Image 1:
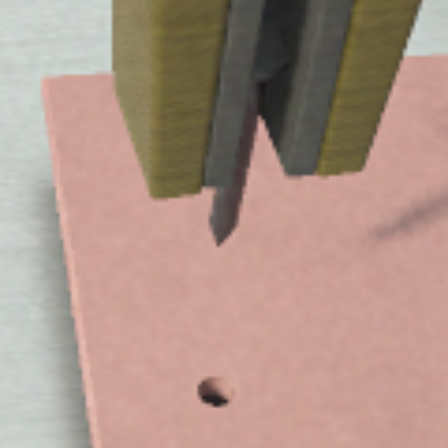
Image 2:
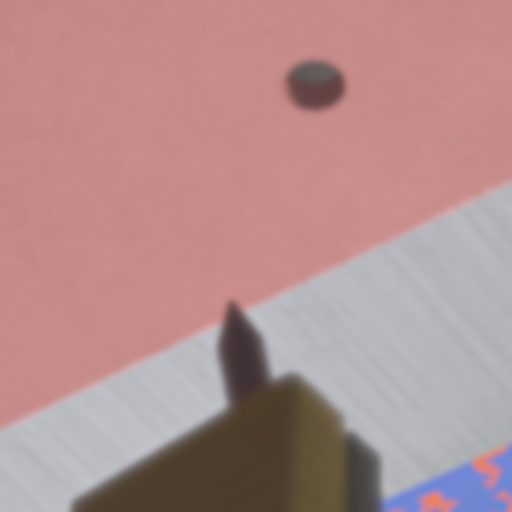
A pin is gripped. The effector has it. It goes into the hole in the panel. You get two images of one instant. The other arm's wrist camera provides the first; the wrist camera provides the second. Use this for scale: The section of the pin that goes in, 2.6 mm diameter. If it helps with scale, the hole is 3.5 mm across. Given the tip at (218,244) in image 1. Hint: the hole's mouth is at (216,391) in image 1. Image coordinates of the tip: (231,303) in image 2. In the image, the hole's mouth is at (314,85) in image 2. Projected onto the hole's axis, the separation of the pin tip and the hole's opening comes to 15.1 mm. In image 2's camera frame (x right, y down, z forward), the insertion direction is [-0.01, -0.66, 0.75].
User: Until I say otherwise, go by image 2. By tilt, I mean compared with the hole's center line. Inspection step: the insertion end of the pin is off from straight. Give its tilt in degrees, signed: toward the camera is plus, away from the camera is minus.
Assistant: -3°
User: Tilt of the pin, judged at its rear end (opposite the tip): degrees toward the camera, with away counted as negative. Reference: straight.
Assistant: 3°
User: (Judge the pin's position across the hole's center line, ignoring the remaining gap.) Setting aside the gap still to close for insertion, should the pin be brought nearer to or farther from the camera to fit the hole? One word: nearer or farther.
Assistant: nearer
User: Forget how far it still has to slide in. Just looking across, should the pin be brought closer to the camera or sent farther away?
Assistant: closer
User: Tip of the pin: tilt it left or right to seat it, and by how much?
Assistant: Right by 8°
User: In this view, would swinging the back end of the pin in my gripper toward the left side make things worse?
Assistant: No
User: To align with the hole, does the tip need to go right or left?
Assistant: right
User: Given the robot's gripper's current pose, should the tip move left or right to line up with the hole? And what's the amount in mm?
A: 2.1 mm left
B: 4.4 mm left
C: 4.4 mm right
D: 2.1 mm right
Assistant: C
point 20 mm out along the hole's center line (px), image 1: (241,255)
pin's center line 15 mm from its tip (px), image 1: (237,149)
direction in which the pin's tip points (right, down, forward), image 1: [0.05, 0.50, 0.86]
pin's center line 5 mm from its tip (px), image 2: (243,360)
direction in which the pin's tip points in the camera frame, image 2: [-0.16, -0.61, 0.78]
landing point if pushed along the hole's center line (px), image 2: (236,134)
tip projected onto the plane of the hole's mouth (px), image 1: (201,345)
